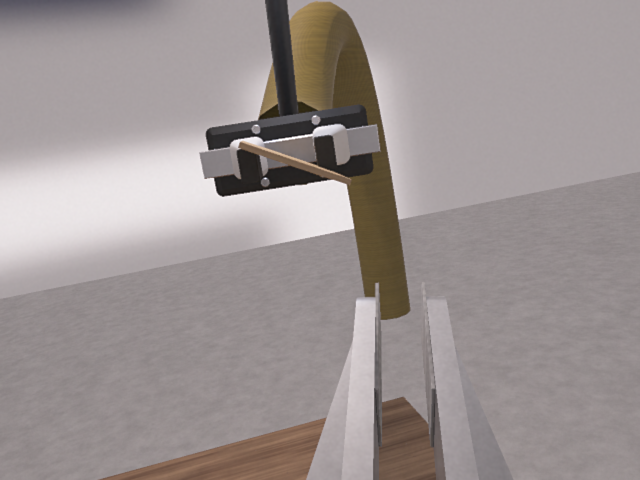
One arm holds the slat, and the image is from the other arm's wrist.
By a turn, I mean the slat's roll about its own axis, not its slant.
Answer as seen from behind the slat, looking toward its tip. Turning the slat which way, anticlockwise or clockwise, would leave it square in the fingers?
Clockwise
